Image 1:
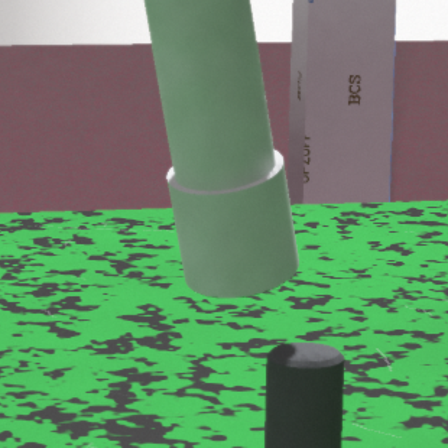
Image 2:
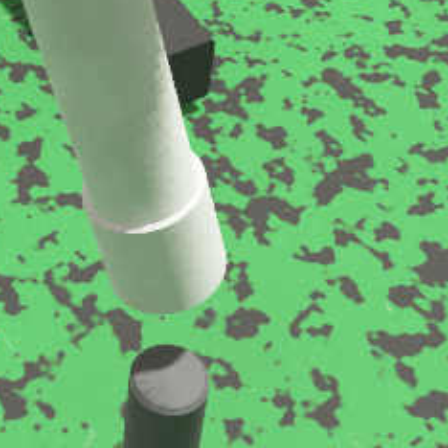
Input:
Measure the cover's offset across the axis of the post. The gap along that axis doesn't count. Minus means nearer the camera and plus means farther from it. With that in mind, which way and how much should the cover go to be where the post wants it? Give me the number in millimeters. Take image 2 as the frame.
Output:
-9.5 mm
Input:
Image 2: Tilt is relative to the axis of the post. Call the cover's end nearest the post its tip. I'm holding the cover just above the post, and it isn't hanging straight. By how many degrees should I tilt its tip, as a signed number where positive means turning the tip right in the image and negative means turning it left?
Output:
-16°
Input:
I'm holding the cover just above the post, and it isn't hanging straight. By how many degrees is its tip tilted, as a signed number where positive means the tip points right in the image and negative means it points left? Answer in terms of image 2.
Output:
16°
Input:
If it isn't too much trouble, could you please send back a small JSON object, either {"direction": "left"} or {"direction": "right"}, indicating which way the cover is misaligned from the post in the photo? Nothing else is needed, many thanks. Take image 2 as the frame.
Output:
{"direction": "left"}
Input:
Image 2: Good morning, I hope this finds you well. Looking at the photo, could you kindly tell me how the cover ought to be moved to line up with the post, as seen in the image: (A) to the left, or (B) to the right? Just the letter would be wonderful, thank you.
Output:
B
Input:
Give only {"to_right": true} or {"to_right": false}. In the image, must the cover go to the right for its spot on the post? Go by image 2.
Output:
{"to_right": true}
